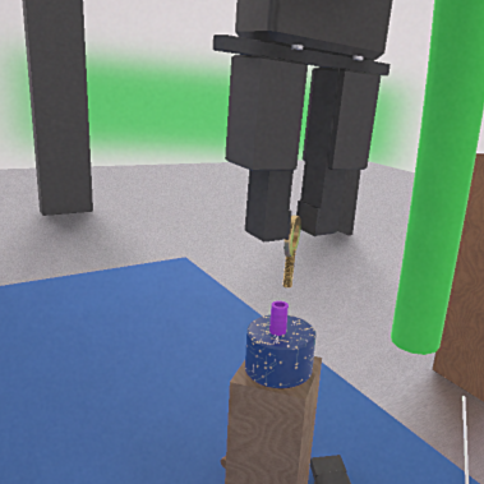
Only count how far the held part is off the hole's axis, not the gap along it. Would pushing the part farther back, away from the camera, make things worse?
Yes
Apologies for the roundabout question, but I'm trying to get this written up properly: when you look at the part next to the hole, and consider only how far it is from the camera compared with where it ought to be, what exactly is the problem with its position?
It's too far from the camera
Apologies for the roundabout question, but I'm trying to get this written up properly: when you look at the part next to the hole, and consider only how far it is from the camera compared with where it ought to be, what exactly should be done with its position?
Move it closer to the camera
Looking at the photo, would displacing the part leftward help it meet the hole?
Yes
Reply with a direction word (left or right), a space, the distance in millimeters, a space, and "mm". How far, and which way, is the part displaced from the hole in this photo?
right 3 mm
